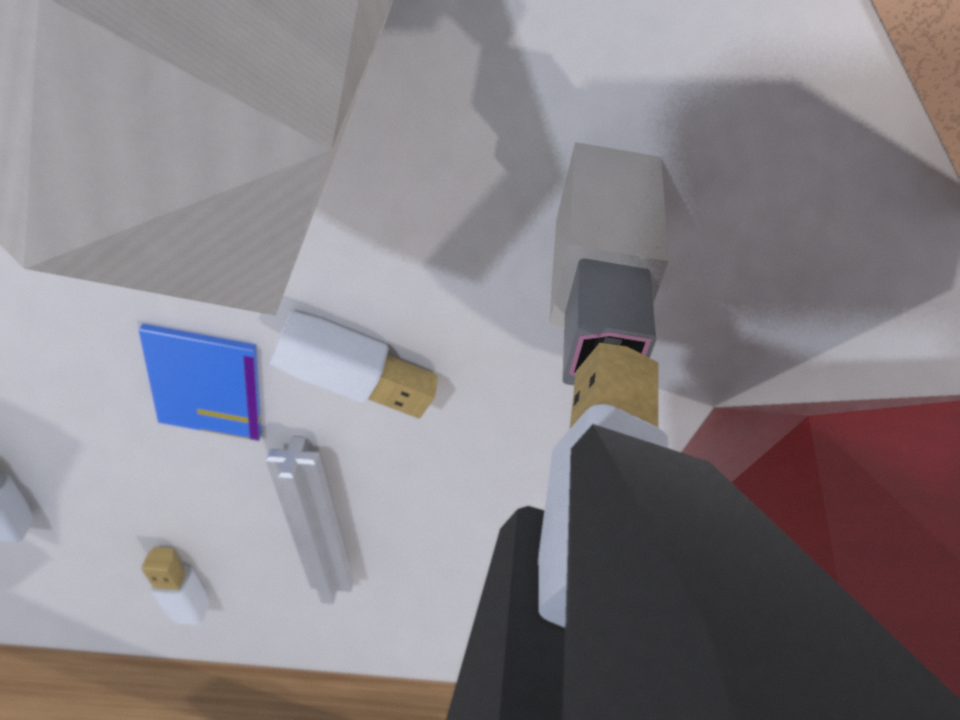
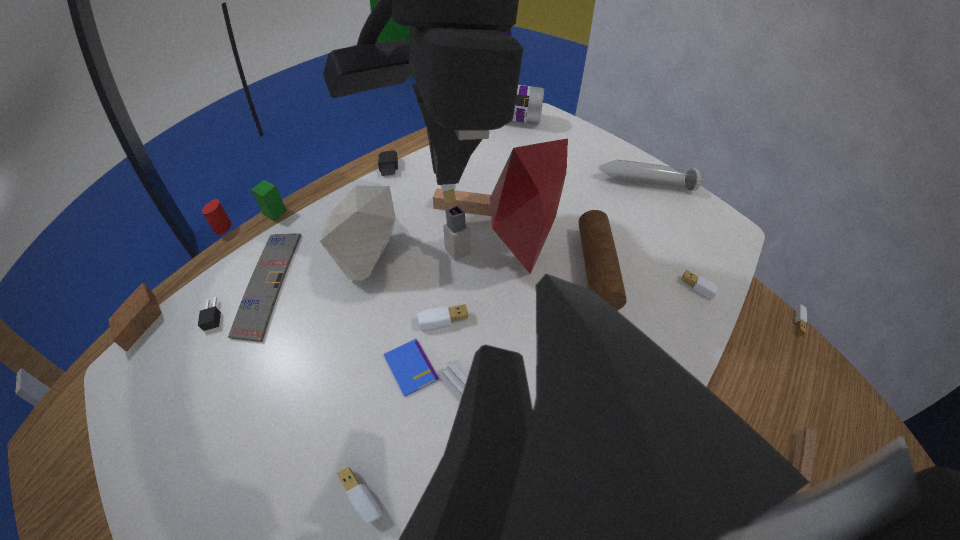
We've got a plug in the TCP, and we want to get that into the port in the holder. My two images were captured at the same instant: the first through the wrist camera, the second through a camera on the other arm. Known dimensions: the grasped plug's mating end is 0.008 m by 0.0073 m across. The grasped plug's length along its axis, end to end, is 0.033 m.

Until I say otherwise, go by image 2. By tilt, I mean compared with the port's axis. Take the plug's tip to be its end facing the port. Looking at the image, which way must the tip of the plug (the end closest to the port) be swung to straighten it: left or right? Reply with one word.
left
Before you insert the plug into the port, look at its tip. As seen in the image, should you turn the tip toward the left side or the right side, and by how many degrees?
The left side, 3 degrees
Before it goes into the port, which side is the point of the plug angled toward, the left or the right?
It's angled toward the right.
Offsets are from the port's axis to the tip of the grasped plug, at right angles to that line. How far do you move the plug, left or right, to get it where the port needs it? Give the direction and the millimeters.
3.0 mm right
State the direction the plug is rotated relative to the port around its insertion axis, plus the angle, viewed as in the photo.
clockwise, 18°
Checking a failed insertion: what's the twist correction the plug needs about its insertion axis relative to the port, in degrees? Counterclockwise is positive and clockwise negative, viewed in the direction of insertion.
18°
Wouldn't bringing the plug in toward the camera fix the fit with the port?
Yes
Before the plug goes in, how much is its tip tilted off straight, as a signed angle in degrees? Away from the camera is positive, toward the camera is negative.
+2°
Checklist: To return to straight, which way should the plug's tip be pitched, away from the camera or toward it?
The tip should be pitched 2° toward the camera.
